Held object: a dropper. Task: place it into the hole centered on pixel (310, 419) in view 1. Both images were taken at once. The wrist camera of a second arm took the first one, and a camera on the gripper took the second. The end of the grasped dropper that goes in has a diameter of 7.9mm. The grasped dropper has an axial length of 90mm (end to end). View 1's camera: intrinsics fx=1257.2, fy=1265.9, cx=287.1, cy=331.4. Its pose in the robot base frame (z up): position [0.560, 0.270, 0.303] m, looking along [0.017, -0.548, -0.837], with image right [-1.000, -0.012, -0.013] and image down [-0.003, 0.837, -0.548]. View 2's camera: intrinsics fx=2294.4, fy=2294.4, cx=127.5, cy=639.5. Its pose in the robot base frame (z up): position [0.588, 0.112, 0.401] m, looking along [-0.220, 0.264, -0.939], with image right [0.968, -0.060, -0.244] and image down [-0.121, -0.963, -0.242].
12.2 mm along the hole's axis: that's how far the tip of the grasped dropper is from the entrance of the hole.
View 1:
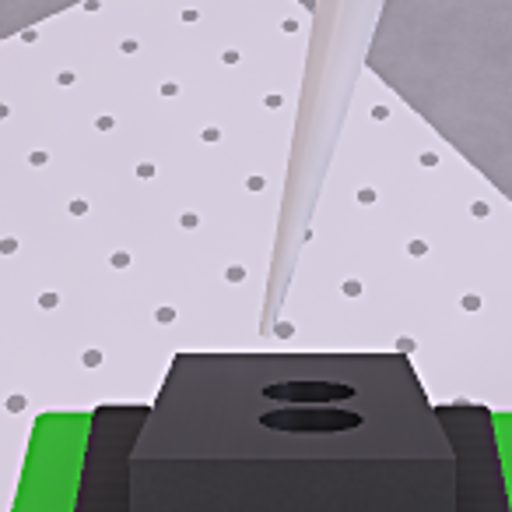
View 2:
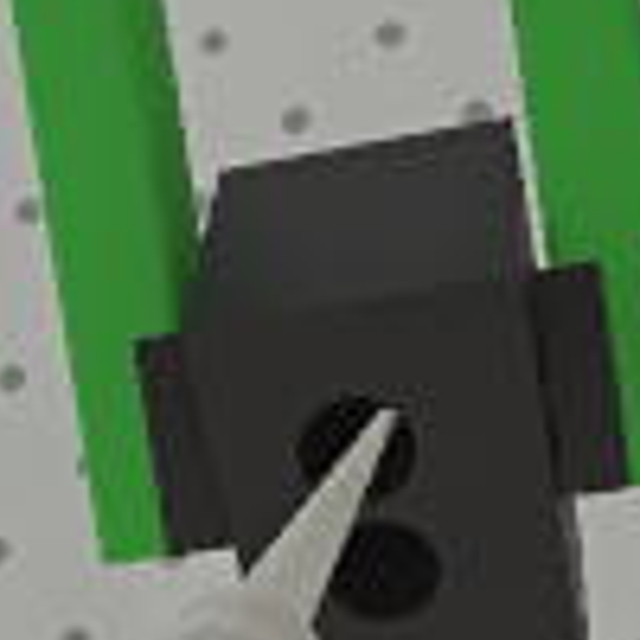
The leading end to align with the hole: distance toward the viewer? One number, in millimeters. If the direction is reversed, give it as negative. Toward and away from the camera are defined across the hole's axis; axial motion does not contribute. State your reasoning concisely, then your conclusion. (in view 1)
View 1: leading end at [264, 335], hole at [310, 419]
View 2: leading end at [387, 415], hole at [356, 451]
Let g be the gap along the axis, d the offset away from view 1's camera, and s the offset to the right in view 1
s ≈ -5.4 mm
In view 1 it looks 9.4 mm out along the axis: 0.97 g + 0.24 d = 9.4
In view 2 it looks -3.8 mm out along the axis: 0.47 g + 0.86 d + 0.23 s = -3.8
Solving: g = 12.1 mm, d = -9.6 mm
Answer: -9.6
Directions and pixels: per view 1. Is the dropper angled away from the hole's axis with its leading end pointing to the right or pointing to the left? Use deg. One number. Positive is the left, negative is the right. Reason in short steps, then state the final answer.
Leading end at [264, 335]
30 mm back along its center line: [331, 71]
If it were straight, that would be at [264, 62]
The difference has a component of 67.7 px to the right
At about 9.19 px/mm, that's 67.7 / 9.19 = 7.4 mm
Its rear end leans asin(7.4 / 30) = 14° that way, so its leading end points to the left
Answer: 14
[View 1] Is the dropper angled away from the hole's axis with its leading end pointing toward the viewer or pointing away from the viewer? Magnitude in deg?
1 degree away
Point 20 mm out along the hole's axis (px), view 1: [311, 255]
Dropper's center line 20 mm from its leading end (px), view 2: [328, 514]
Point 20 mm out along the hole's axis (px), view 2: [348, 544]
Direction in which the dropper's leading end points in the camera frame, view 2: [0.36, -0.54, 0.76]
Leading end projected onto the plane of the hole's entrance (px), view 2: [390, 363]
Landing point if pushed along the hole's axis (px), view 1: [265, 440]
